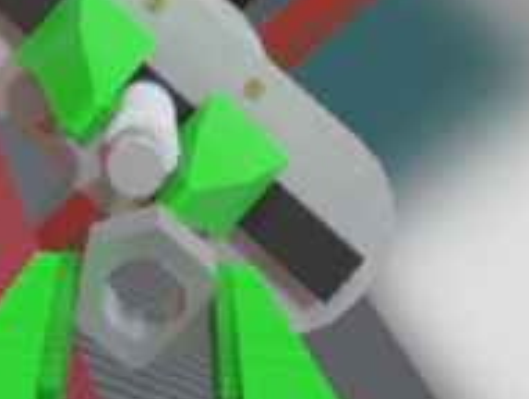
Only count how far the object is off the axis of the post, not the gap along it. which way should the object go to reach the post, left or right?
left
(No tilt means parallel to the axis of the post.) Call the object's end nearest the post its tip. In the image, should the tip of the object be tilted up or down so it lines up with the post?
down
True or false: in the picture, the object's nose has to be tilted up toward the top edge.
False
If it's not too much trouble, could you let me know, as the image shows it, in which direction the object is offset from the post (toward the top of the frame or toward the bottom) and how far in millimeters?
Toward the bottom of the frame, 7 mm
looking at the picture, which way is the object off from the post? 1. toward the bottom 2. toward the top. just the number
1
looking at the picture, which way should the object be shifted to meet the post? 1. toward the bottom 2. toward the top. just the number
2
